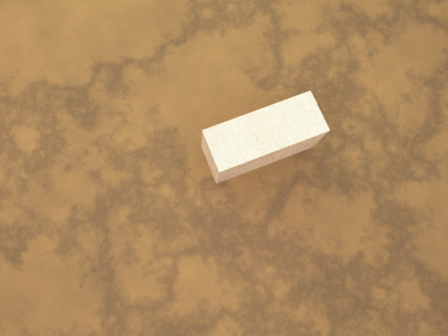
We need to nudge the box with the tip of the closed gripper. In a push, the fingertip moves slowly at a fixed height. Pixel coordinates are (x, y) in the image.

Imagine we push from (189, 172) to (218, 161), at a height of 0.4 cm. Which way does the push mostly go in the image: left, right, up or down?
right

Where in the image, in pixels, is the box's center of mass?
(261, 139)

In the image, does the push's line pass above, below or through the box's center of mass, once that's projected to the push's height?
Through it

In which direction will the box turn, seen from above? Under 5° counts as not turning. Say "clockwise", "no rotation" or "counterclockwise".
no rotation
